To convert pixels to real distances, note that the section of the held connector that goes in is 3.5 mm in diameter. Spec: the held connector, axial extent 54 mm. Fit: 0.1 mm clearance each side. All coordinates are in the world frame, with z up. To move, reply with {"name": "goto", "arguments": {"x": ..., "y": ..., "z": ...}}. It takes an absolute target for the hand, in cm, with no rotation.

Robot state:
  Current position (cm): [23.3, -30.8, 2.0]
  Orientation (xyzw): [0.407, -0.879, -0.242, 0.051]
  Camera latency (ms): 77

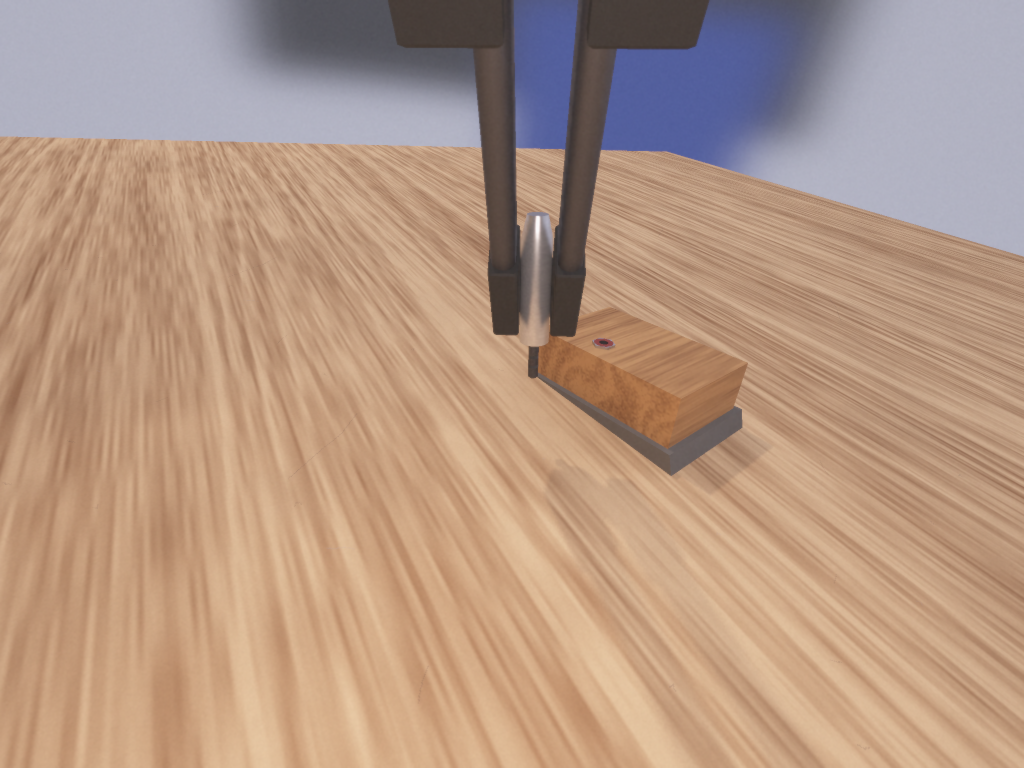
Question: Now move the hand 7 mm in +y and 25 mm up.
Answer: {"name": "goto", "arguments": {"x": 23.3, "y": -30.1, "z": 4.5}}
